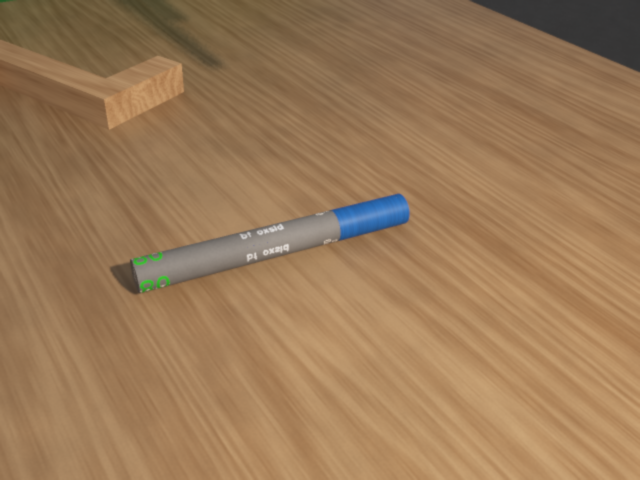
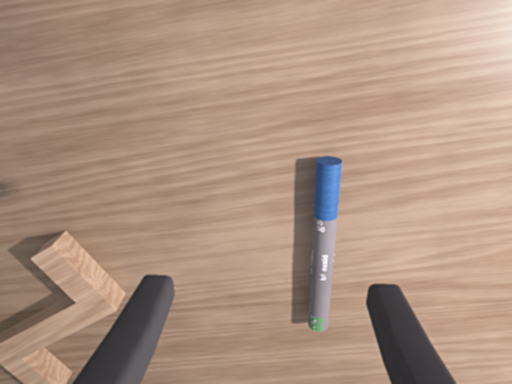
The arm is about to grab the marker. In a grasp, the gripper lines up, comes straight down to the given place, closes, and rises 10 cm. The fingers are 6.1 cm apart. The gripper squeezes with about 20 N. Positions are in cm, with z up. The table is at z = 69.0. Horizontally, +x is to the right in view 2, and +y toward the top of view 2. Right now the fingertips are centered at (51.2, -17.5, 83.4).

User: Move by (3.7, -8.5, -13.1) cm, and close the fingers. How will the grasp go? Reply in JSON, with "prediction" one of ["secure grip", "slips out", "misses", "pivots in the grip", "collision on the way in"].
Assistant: {"prediction": "slips out"}

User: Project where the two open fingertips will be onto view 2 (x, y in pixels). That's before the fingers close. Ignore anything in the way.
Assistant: (280, 262) and (366, 265)

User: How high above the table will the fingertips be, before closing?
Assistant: 1.4 cm

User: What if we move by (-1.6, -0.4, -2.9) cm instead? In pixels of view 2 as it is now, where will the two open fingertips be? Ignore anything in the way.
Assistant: (152, 245) and (308, 251)

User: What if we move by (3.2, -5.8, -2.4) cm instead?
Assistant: (271, 359) and (413, 366)

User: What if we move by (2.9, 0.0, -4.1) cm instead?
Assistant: (267, 224) and (417, 229)

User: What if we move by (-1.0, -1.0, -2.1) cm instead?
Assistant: (164, 273) and (325, 279)

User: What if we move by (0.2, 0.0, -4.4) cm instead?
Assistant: (203, 218) and (349, 223)

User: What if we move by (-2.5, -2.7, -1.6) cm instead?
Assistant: (127, 312) and (283, 319)

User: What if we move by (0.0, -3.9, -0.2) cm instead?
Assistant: (185, 368) and (352, 376)
